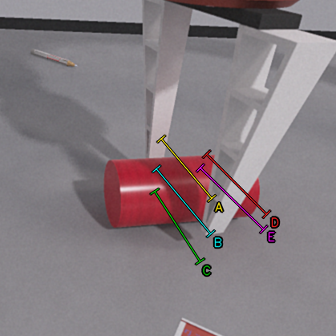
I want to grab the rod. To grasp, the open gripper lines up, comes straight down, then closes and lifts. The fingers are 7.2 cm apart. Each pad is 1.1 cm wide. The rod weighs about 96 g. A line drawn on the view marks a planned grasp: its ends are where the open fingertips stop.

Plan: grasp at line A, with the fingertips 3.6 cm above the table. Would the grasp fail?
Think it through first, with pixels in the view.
Open fingertips: (161, 138) and (211, 198)
Way in: clear.
The fingers overlap it by 0.4 cm from their tips.
They meet a corner or a slope.
That's too steep for friction to hold.
Answer: Yes
